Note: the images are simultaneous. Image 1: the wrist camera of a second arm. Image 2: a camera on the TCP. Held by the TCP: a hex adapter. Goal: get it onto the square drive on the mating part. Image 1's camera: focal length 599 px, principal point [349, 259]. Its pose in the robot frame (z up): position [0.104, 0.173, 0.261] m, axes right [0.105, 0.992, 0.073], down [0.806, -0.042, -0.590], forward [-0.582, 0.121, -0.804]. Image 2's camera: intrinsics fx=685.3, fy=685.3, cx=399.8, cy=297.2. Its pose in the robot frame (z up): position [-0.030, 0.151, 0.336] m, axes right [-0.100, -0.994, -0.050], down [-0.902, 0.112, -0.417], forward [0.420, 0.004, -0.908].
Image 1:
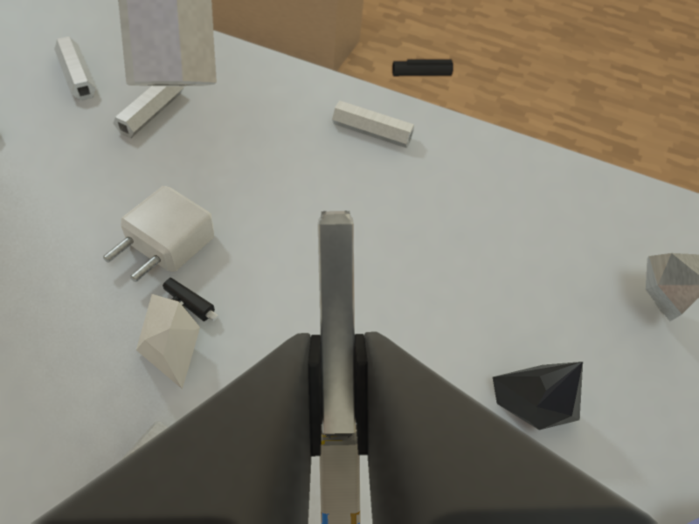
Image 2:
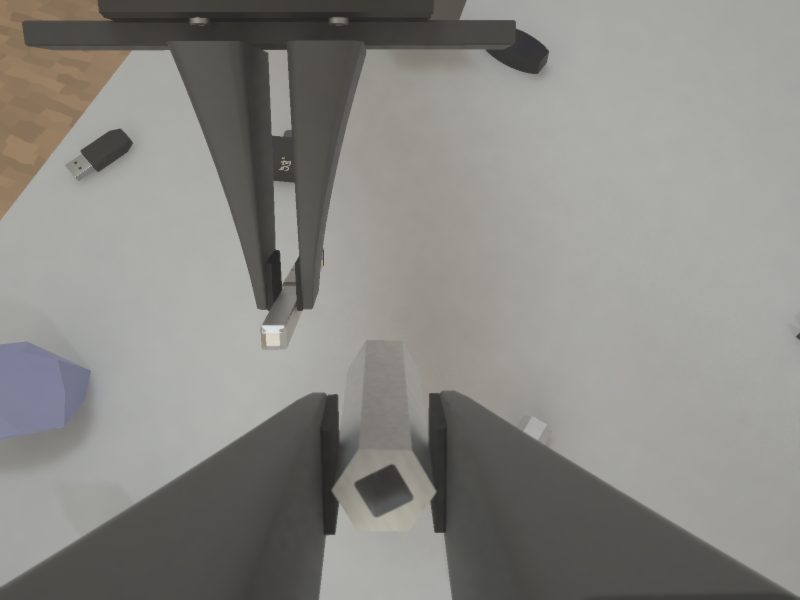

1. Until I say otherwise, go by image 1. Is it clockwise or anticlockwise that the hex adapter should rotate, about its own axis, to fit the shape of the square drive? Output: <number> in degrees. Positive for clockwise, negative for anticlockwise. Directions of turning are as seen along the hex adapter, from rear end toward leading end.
28
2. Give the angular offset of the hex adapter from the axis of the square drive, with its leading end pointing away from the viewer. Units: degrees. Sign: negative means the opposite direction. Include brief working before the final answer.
Leading end at [171, 84]
10 mm back along its center line: [166, 21]
If it were straight, that would be at [166, 21]
The difference has a component of 0.0 px away from the viewer
At about 1.21 px/mm, that's 0.0 / 1.21 = 0.0 mm
Its rear end leans asin(0.0 / 10) = 0° that way
Answer: 0
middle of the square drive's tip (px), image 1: [335, 212]
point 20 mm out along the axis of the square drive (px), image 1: [333, 96]
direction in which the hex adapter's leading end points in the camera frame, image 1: [0.01, 0.97, 0.25]
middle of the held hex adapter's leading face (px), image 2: [383, 368]
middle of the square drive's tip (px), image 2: [272, 339]
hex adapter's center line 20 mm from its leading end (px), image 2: [383, 407]
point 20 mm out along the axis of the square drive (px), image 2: [258, 368]
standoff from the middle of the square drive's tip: 22.2 mm
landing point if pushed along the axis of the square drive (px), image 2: [383, 336]
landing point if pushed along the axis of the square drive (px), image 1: [182, 215]
